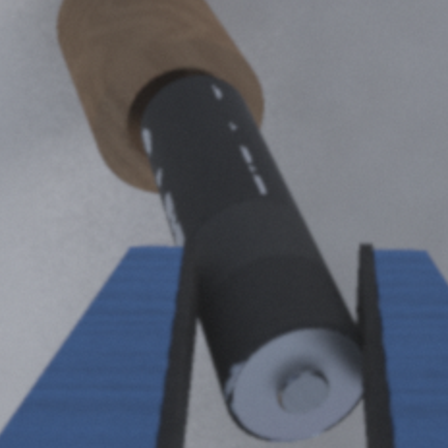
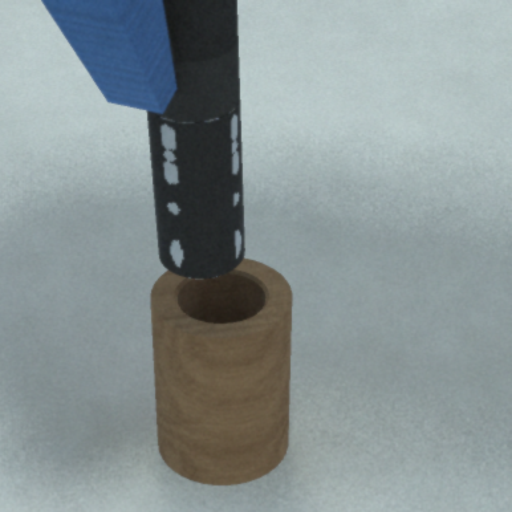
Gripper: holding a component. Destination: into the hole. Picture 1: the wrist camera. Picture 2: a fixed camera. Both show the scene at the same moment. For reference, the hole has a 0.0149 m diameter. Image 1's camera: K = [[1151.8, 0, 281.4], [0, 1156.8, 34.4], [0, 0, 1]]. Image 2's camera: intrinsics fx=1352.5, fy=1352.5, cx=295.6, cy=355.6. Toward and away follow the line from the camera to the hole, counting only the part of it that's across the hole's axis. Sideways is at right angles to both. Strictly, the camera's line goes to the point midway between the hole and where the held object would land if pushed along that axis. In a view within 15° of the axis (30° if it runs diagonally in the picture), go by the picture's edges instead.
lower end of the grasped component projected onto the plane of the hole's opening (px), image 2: [202, 290]
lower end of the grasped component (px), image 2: [202, 254]
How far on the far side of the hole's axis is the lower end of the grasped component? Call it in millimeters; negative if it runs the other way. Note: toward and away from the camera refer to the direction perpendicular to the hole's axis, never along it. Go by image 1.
-3.1
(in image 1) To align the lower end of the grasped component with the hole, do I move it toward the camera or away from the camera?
away
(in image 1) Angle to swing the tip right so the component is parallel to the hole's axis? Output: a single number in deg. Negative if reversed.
-3.4
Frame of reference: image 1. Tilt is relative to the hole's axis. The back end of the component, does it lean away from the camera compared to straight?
No
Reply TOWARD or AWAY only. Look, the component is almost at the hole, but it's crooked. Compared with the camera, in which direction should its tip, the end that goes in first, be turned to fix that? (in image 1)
TOWARD
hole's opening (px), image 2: [221, 295]
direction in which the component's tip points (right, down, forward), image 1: [-0.26, -0.42, 0.87]
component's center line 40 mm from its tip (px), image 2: [189, 35]
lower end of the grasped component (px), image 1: [194, 123]
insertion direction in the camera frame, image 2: [-0.02, 0.79, 0.61]
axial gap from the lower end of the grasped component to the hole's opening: 7.4 mm
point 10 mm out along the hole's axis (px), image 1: [200, 155]
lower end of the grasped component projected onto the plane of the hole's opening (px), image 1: [180, 97]
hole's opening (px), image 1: [181, 119]
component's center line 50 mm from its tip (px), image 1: [300, 385]
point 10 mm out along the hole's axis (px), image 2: [220, 245]
